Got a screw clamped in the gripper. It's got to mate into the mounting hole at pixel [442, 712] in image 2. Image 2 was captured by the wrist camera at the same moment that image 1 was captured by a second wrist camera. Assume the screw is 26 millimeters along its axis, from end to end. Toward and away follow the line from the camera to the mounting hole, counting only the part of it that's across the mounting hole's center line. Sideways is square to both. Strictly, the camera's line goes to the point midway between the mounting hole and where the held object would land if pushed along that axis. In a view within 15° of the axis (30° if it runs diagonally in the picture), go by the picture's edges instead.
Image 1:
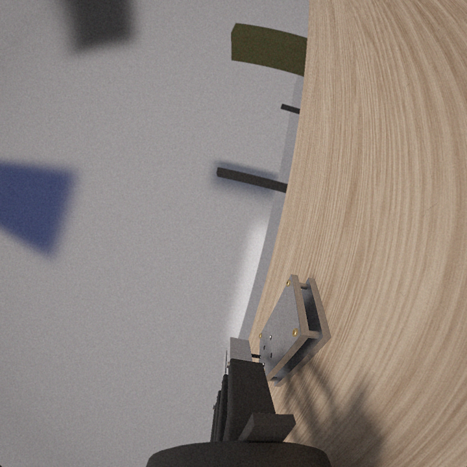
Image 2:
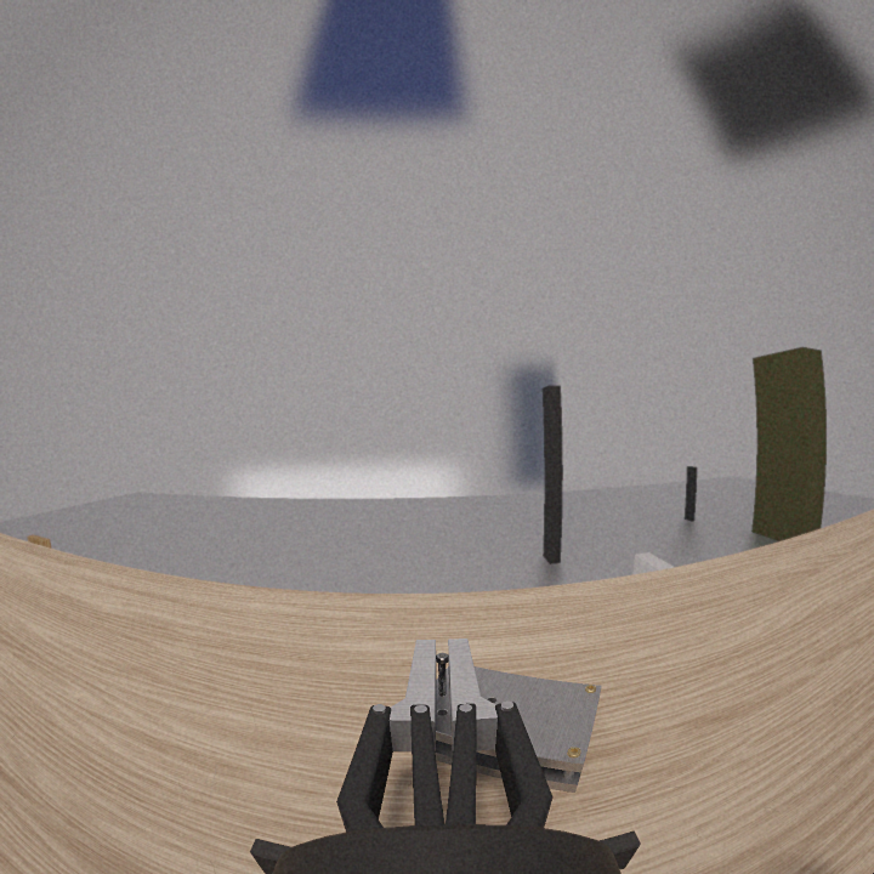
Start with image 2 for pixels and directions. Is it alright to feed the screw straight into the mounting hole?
Not yet. Shift the screw 12.4 mm nearer to the camera. Then guide it straight in.
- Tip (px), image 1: (260, 356)
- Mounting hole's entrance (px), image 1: (263, 364)
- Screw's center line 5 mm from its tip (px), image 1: (255, 356)
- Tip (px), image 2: (442, 694)
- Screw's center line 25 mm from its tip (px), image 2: (442, 656)
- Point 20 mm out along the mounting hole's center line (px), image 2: (441, 681)
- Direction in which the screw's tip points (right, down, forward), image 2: [0.01, 1.00, 0.01]
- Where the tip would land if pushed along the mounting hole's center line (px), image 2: (442, 697)
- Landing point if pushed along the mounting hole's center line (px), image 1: (262, 357)
